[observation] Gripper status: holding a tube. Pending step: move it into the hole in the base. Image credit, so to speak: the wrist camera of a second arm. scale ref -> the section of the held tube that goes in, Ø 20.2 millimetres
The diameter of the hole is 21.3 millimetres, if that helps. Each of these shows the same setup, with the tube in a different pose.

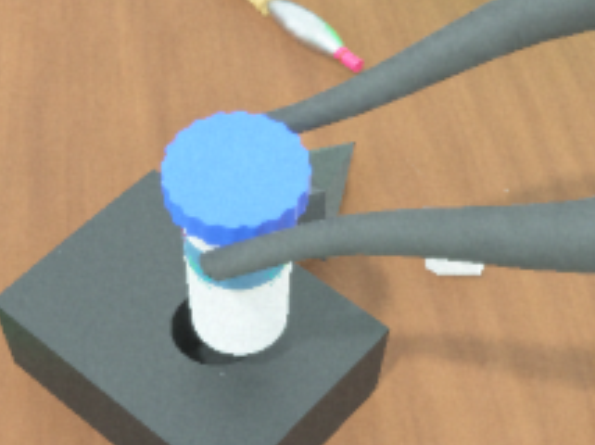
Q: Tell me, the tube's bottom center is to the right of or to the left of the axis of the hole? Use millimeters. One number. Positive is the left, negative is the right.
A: -4.9
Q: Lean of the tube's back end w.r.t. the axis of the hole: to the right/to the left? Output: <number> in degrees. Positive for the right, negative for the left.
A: -0.8
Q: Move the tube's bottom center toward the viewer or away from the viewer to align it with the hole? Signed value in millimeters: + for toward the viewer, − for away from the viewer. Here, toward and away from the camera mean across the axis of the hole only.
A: -4.9
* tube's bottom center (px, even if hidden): [239, 314]
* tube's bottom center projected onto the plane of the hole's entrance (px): [239, 343]

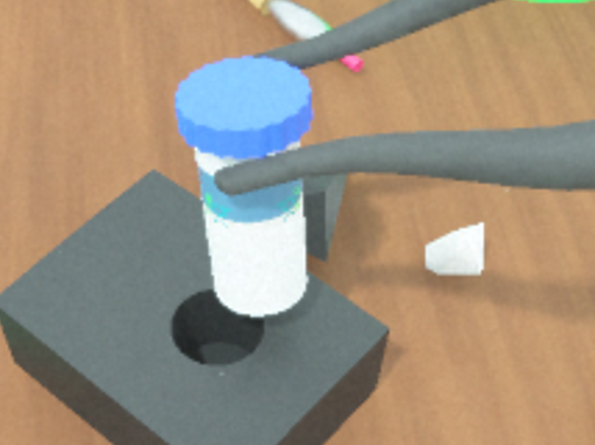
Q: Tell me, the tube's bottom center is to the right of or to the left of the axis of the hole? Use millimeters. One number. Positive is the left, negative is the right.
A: -9.8
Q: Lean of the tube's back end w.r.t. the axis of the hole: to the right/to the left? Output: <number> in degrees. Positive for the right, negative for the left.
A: -4.6
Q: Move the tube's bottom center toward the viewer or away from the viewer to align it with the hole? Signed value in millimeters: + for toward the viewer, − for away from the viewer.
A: 4.9
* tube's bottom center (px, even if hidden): [261, 285]
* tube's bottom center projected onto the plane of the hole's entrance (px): [260, 308]
